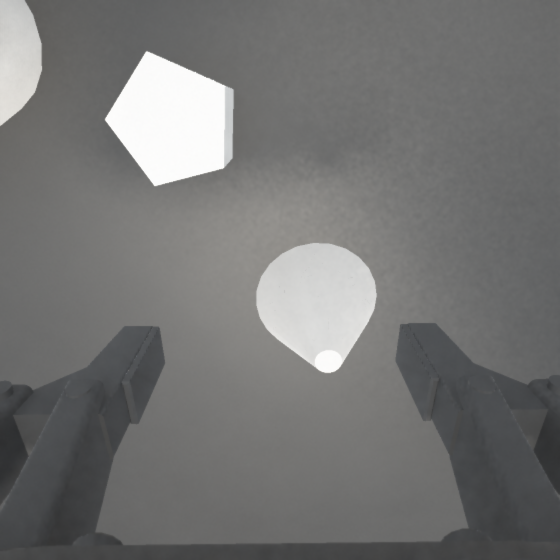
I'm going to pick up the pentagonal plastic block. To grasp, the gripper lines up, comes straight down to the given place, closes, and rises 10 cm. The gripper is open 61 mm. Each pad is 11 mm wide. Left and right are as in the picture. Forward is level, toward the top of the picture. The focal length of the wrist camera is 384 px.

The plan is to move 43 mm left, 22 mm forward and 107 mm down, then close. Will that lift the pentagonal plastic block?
No

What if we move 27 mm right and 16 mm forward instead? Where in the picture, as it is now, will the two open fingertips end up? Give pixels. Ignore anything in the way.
(265, 287) and (516, 285)

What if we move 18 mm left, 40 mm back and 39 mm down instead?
(156, 374) and (310, 372)
